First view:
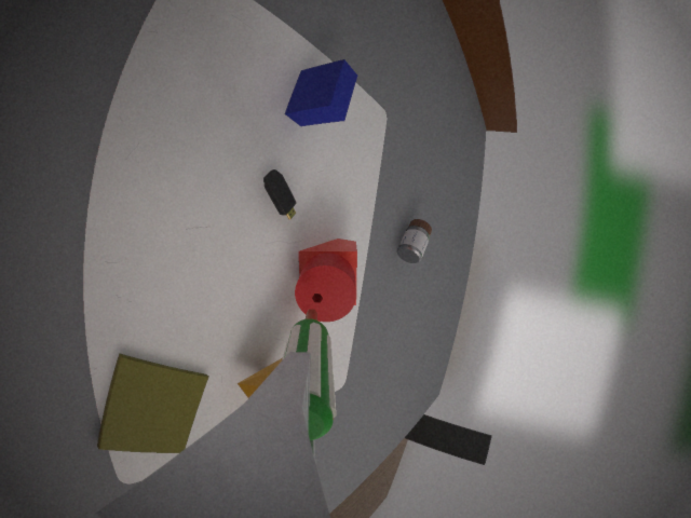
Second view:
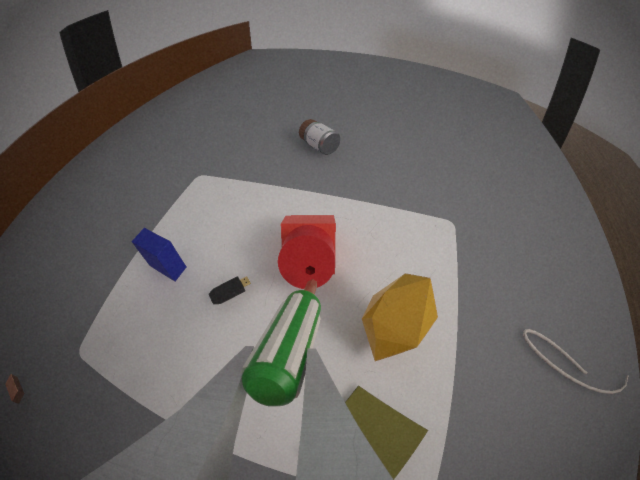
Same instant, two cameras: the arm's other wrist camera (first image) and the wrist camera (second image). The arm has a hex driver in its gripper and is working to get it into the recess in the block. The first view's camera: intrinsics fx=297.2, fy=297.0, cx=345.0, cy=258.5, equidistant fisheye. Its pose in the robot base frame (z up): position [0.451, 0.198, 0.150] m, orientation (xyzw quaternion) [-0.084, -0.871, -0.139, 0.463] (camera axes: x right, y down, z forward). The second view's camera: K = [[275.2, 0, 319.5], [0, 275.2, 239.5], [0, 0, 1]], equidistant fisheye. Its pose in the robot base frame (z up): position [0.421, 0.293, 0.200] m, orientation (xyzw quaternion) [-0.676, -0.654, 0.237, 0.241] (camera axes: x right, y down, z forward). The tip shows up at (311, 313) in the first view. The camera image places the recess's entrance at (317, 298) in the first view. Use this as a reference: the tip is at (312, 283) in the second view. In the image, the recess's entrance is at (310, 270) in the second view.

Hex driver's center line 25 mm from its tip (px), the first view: (310, 328)
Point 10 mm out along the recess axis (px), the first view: (316, 304)
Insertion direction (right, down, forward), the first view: [0.01, -0.29, 0.96]
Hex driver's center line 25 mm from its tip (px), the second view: (306, 299)
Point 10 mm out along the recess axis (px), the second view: (309, 276)
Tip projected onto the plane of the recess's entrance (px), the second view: (313, 273)
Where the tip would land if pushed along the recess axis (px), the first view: (314, 301)

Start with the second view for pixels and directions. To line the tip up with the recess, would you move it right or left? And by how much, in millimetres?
2.5 mm left

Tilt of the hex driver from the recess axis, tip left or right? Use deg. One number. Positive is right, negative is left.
+7.4

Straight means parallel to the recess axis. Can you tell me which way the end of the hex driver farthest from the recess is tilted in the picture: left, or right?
Left

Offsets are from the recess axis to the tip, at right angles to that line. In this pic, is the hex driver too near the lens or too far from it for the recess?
Too far

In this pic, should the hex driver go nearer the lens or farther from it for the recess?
Nearer

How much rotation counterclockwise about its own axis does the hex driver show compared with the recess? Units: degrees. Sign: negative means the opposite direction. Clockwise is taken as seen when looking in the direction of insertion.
0.0

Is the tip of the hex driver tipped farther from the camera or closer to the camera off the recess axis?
Farther

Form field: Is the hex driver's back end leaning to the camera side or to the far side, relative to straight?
The back end leans 3.8° to the camera side.
